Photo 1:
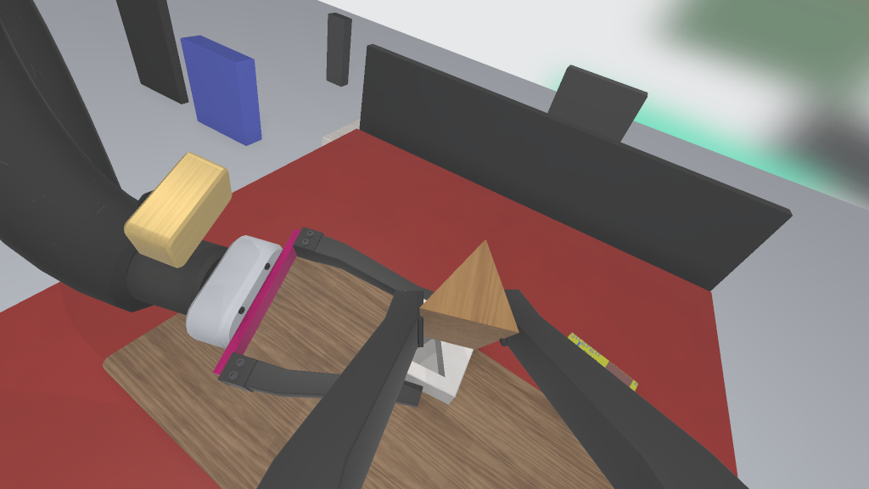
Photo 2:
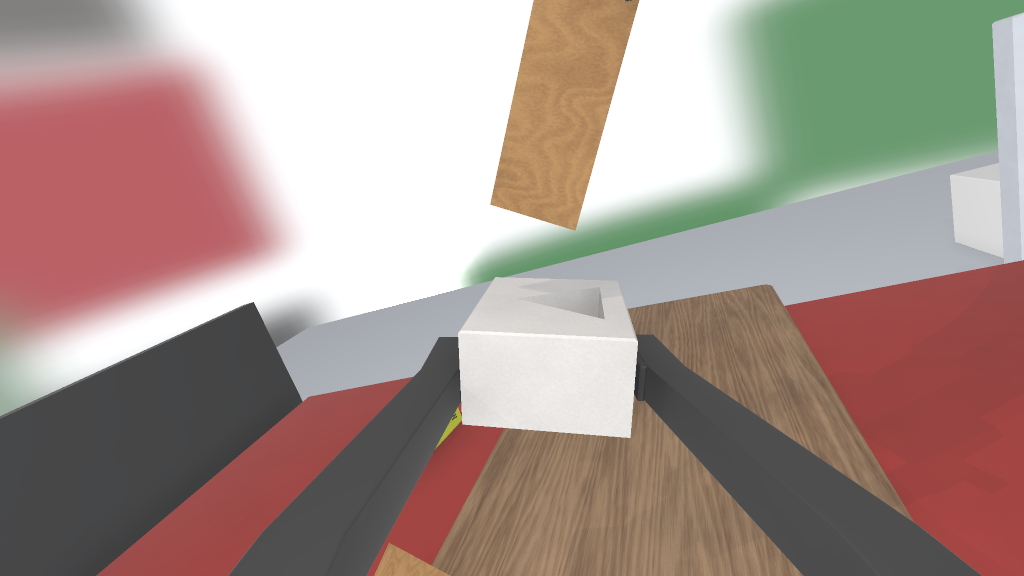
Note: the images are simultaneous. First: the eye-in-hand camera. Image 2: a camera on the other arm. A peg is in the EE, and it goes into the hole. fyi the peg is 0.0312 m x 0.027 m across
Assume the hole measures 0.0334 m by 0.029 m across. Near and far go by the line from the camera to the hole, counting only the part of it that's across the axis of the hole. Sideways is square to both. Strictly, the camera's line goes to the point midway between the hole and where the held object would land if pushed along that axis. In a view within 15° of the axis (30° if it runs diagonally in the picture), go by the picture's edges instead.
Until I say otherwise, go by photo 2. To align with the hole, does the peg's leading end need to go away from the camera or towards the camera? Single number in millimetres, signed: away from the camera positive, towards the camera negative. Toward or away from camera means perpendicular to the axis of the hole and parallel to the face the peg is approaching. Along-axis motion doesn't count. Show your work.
Photo 2: tip at [541, 216], hole at [572, 300]
Photo 1: tip at [452, 327], hole at [427, 351]
Let g be the gap along the axis, d the offset away from photo 2's camera, and s the offset to the right in photo 2
s ≈ -11.0 mm
In photo 2 it looks 28.4 mm out along the axis: 0.95 g + 0.32 d + 0.01 s = 28.4
In photo 1 it looks 9.5 mm across the axis (right is positive): 1.0 d - 0.06 s = 9.5
Solving: g = 27.0 mm, d = 8.8 mm
Final answer: -8.8

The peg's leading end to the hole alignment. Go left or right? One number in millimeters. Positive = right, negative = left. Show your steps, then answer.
Tip at [541, 216], hole at [572, 300]
Gap along the axis ≈ 27.1 mm
Pushed straight in, it lands at [540, 291]
Its miss has a component of 31.9 px left
Scale that way ≈ 2.89 px/mm
Offset = 31.9 / 2.89 = 11.0 mm
Final answer: 11.0

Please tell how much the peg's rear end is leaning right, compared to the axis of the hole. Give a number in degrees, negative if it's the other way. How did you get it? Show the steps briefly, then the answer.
Tip at [541, 216]
50 mm back along its center line: [581, 57]
If it were straight, that would be at [543, 53]
The difference has a component of 38.3 px right
At about 3.27 px/mm, that's 38.3 / 3.27 = 11.7 mm
Its rear end leans asin(11.7 / 50) = 14° that way, so its tip points left
Final answer: 14

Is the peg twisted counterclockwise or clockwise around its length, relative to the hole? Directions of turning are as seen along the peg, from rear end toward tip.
counterclockwise
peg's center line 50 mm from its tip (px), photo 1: [459, 316]
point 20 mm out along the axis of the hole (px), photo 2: [574, 241]
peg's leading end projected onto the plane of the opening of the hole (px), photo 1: [446, 341]

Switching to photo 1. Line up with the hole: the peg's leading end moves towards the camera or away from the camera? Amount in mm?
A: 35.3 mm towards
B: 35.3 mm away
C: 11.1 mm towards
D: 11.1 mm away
C
